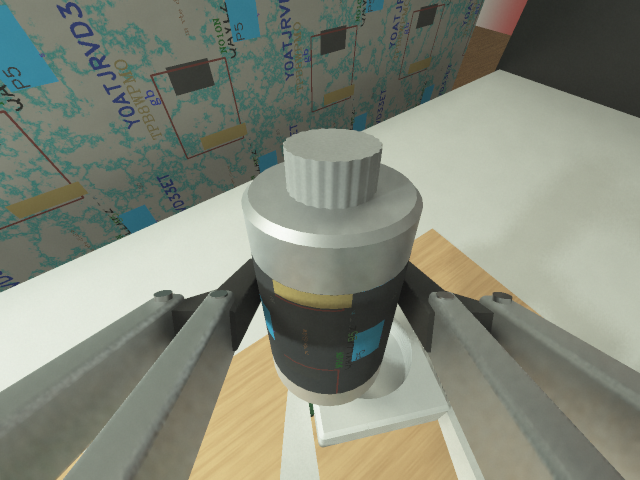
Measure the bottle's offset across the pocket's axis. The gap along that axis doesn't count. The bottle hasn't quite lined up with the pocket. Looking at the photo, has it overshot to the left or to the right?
It has overshot to the left.
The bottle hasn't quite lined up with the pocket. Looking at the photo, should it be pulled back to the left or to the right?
It should be pulled back to the right.
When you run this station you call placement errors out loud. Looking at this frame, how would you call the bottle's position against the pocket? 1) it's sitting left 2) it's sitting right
1
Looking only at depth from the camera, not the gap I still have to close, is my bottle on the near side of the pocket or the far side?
It's on the near side.
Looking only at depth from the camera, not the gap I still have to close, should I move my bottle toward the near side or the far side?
Toward the far side.
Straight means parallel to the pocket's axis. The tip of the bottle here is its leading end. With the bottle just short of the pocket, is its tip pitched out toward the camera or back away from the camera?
Out toward the camera
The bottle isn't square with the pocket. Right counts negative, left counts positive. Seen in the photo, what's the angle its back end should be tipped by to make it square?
-3°
